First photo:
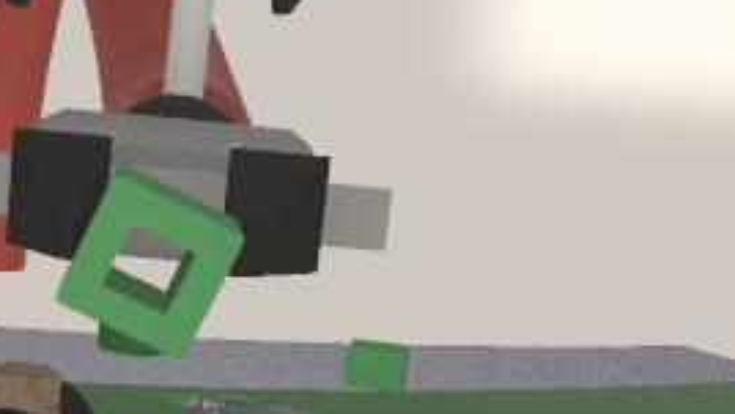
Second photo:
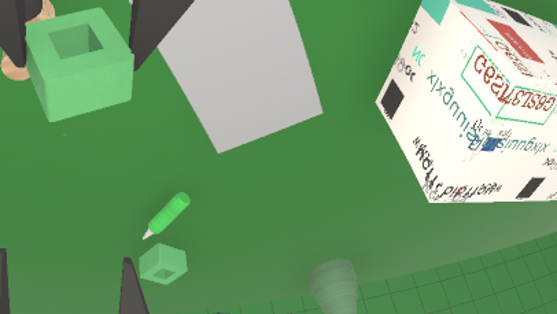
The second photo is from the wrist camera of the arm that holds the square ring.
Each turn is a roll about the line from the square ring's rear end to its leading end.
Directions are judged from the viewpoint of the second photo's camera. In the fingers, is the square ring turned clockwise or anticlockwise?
Anticlockwise
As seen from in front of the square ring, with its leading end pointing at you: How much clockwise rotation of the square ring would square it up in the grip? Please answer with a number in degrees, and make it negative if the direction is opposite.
-21.2
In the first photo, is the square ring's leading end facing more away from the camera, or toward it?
Toward
